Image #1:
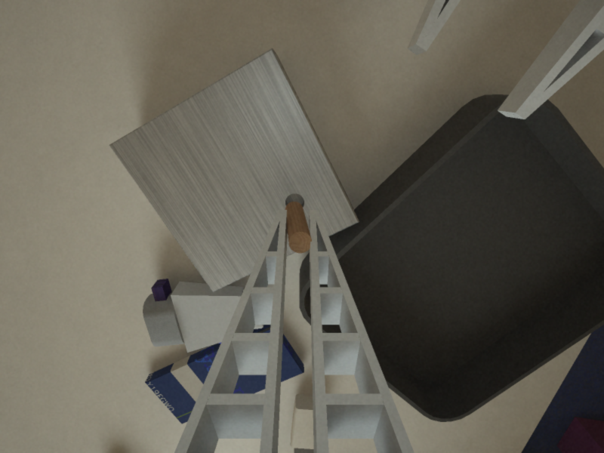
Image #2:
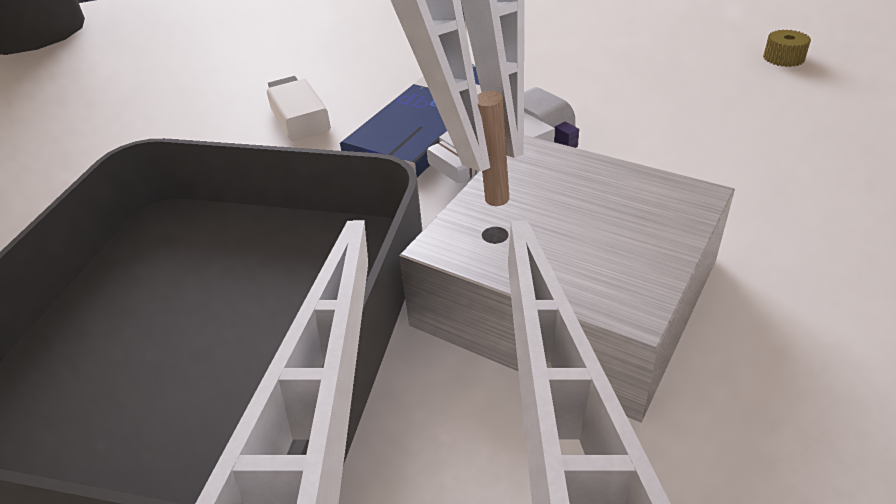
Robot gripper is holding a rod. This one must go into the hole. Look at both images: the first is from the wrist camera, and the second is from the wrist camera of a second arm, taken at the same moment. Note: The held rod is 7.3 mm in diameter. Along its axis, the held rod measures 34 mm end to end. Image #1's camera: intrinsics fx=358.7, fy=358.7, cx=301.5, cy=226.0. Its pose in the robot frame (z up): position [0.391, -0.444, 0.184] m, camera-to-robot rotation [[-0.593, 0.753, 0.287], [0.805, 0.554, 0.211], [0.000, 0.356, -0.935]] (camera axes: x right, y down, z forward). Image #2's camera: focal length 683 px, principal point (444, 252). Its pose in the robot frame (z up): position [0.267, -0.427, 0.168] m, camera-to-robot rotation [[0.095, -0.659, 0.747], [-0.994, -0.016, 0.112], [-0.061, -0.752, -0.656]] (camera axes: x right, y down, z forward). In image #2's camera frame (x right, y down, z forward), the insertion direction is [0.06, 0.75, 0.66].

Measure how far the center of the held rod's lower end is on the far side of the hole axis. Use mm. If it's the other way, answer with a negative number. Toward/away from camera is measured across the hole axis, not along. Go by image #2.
-1.3

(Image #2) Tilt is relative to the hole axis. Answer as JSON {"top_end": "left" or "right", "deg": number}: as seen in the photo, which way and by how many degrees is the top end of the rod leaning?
{"top_end": "left", "deg": 3}

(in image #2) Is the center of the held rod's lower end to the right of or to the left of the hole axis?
Right

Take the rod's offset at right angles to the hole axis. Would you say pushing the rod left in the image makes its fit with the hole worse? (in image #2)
No

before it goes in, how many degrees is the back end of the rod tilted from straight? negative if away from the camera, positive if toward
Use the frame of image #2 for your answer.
+3°

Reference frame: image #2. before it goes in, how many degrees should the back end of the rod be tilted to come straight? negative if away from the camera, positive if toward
-3°
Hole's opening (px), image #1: (294, 202)
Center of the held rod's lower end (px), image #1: (294, 210)
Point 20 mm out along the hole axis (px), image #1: (293, 217)
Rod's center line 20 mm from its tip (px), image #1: (297, 227)
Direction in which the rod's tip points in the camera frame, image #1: [-0.08, -0.34, 0.94]
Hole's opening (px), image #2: (495, 235)
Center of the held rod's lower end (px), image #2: (497, 198)
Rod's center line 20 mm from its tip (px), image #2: (492, 142)
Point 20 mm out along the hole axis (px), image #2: (494, 182)
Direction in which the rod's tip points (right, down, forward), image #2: [0.12, 0.71, 0.69]
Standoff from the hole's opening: 15.1 mm
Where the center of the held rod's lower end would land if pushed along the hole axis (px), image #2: (497, 237)
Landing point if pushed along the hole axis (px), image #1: (294, 199)
